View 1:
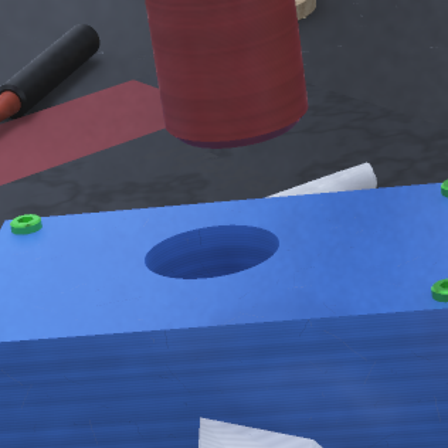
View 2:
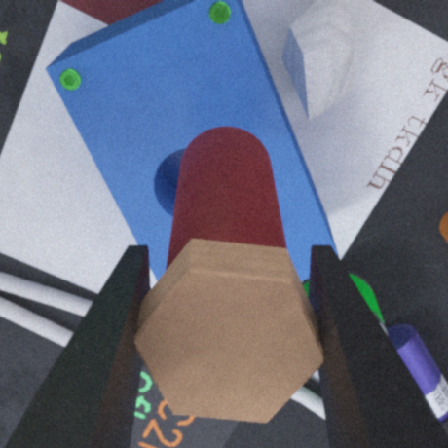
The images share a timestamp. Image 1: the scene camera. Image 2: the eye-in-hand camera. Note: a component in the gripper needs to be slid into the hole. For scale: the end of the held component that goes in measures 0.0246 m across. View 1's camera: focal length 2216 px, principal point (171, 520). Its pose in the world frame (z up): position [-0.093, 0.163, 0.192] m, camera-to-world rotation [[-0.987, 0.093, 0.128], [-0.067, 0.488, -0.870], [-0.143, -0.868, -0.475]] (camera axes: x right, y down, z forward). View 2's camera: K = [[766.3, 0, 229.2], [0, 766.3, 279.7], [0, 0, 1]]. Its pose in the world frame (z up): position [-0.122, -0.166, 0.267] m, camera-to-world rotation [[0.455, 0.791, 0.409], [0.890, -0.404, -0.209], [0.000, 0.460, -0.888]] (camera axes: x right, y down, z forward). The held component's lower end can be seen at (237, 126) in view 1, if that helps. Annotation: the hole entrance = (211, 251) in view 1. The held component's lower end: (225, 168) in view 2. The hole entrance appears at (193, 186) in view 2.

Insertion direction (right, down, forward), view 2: [0.00, -0.46, 0.89]
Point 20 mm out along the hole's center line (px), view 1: (196, 147)
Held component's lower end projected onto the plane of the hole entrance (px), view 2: (226, 137)
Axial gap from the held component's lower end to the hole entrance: 28.6 mm

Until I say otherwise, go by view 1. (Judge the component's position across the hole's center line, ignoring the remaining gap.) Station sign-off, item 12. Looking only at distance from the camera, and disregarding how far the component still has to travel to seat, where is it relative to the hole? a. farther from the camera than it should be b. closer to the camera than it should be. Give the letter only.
b

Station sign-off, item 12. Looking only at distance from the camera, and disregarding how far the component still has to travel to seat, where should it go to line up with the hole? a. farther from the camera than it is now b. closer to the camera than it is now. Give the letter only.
a
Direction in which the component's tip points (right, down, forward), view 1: [0.15, 0.86, 0.48]
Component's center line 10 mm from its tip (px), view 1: (229, 69)
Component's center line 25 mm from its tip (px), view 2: (226, 202)

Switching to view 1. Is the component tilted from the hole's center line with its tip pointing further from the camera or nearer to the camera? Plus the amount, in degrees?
1° further

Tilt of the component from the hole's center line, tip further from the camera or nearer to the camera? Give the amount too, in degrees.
1° further

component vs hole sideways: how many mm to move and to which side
7.6 mm, left
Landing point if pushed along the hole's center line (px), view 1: (258, 280)
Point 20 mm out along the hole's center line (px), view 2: (190, 210)

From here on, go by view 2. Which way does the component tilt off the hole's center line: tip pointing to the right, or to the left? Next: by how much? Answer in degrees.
1° left

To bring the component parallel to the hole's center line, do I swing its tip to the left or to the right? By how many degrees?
1° right

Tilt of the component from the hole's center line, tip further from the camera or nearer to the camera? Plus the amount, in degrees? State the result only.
0°
